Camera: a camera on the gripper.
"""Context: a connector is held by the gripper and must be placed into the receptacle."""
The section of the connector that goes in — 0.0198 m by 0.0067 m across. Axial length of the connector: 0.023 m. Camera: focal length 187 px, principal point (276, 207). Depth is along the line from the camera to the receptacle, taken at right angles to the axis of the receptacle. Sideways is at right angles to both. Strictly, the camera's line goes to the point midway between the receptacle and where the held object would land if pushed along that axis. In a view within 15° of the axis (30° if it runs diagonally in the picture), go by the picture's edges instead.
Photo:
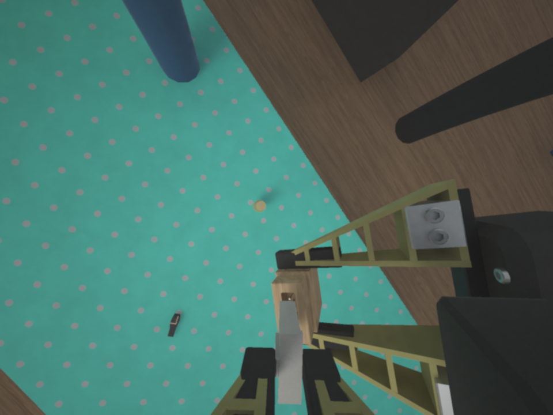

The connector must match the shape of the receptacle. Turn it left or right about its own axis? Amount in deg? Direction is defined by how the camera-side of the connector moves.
9 degrees left

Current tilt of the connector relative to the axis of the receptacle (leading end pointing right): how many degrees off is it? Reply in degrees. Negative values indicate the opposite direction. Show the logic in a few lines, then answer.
Leading end at (286, 323)
20 mm back along its center line: (289, 360)
If it were straight, that would be at (270, 360)
The difference has a component of 18.1 px right
At about 3.28 px/mm, that's 18.1 / 3.28 = 5.5 mm
Its rear end leans asin(5.5 / 20) = 16° that way, so its leading end points left
Answer: -16

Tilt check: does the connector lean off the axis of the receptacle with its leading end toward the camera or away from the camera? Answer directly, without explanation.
away

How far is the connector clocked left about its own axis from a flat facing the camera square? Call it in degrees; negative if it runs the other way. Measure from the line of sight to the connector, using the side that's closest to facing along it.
-7

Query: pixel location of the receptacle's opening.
(290, 313)

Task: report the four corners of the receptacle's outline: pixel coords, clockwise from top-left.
(280, 292), (294, 292), (300, 335), (286, 333)

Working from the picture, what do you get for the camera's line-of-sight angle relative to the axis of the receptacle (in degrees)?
34

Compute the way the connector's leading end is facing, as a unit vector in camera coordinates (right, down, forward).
[0.00, 0.01, 1.00]

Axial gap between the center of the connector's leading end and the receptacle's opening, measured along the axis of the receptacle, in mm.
9.5 mm

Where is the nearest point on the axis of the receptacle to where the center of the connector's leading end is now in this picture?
(285, 325)

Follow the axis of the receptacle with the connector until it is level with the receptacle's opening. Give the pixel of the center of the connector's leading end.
(291, 311)
